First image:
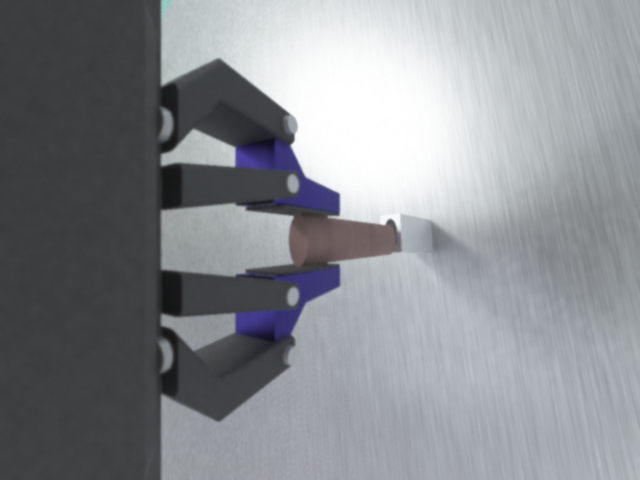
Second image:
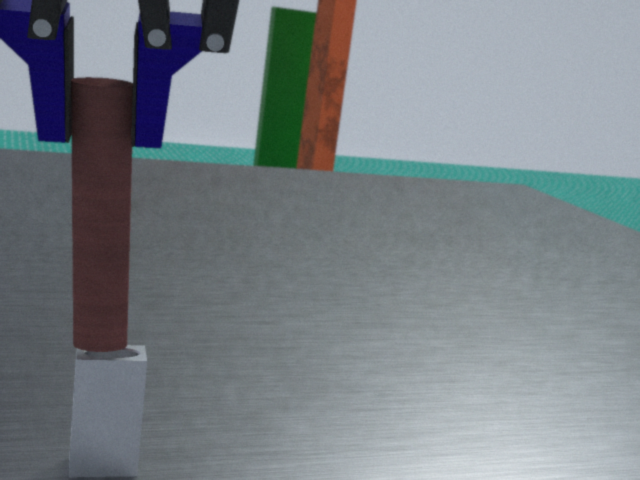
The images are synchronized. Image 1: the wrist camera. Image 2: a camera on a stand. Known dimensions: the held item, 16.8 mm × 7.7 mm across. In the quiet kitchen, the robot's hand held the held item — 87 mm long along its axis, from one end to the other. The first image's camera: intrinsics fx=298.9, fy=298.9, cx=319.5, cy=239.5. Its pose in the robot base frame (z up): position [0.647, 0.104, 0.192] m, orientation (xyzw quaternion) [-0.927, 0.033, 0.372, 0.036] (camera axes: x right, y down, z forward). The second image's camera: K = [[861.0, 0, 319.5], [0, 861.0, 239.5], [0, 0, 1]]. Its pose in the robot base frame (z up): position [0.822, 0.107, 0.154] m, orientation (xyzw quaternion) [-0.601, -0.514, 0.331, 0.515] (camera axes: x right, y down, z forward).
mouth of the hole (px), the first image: (390, 233)
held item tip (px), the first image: (388, 240)
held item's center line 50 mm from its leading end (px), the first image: (349, 240)
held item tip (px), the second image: (100, 344)
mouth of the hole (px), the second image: (111, 352)
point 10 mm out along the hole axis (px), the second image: (113, 323)
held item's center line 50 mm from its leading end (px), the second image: (101, 203)
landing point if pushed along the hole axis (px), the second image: (99, 352)
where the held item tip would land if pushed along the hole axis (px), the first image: (391, 240)
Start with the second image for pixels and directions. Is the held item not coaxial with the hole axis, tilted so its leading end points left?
no
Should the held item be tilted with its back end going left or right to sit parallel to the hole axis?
right
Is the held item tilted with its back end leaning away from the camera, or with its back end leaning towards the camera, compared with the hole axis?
towards
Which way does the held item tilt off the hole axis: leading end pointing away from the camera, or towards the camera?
away
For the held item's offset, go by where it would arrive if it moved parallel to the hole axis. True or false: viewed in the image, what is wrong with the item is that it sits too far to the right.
False
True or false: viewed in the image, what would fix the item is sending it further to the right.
True
